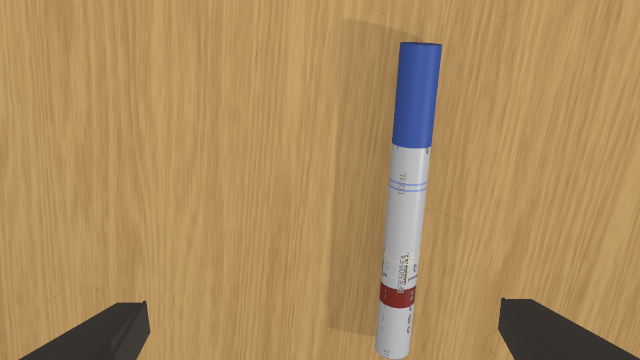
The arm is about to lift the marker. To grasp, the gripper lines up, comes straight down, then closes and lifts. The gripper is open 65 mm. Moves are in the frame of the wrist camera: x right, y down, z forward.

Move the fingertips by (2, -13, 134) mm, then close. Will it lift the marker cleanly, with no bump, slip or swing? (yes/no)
no
